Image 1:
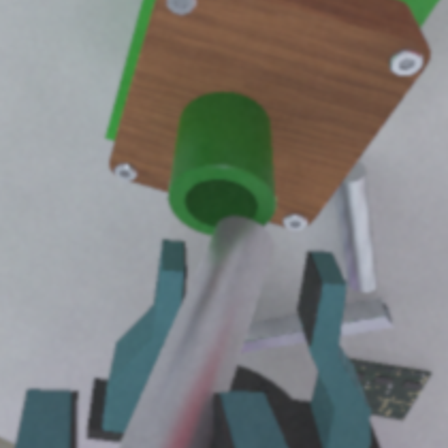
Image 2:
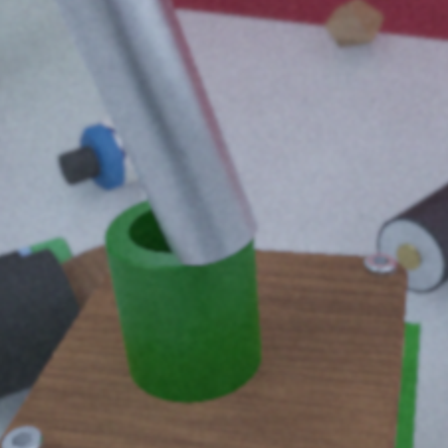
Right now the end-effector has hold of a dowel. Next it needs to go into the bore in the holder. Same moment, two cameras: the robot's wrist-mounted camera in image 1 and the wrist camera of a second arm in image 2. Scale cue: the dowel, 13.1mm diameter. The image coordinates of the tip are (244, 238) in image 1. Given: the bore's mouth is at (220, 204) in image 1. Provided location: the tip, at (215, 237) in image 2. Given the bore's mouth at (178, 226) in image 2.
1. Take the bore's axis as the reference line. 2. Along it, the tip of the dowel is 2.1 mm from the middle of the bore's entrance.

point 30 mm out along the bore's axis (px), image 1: (215, 333)
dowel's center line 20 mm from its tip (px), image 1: (216, 312)
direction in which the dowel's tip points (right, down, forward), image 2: [0.33, 0.78, 0.53]
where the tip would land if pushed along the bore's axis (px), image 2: (216, 250)
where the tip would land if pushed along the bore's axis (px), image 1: (244, 231)
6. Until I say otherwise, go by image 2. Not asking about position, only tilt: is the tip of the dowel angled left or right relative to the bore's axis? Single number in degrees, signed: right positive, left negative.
16
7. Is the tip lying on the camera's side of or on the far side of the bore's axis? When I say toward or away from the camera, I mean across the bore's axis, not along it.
camera's side
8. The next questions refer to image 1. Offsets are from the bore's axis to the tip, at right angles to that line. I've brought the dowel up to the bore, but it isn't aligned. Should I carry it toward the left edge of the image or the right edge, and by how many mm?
The left edge, 5 mm
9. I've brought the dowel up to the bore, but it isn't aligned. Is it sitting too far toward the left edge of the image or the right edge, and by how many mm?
The right edge, 5 mm
